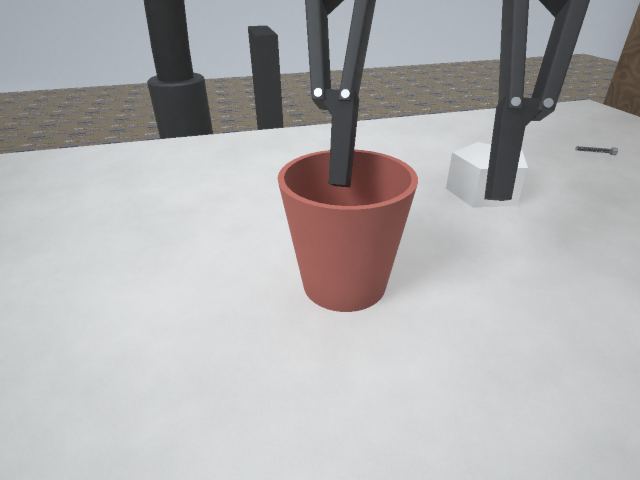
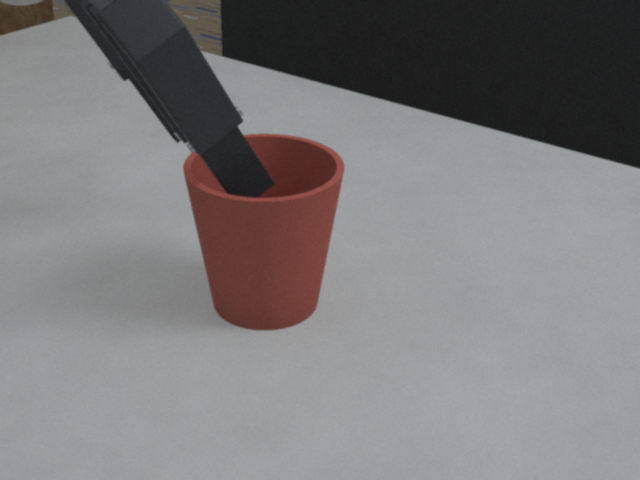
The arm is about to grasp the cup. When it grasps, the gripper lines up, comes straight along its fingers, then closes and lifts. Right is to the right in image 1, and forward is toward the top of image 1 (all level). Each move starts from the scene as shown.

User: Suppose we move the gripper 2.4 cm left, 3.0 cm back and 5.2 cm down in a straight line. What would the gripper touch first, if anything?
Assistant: The cup

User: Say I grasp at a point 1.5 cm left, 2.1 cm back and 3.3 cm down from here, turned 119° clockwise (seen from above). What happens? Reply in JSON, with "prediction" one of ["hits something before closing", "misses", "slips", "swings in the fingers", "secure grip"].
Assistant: {"prediction": "slips"}
